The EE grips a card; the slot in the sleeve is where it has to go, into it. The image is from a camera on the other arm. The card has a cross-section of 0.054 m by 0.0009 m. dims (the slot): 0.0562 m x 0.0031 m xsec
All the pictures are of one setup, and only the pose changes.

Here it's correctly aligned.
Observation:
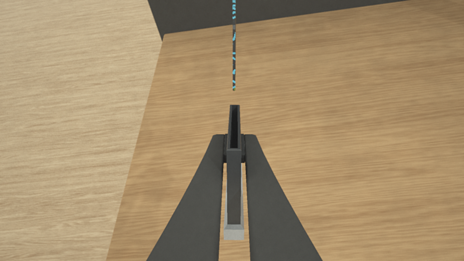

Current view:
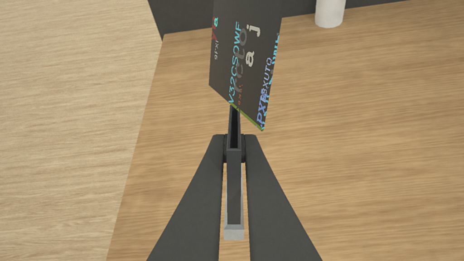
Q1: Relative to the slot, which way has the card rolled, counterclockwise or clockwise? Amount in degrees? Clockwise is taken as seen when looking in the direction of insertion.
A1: Counterclockwise, 25.3 degrees

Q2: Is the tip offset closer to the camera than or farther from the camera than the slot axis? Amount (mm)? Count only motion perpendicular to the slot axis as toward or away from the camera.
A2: Closer, 9 mm

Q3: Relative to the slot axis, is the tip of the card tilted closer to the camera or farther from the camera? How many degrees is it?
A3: Farther, 3.4 degrees

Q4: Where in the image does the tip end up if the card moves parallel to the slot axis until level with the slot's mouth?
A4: (231, 129)

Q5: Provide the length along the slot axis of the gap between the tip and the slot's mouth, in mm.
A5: 12 mm
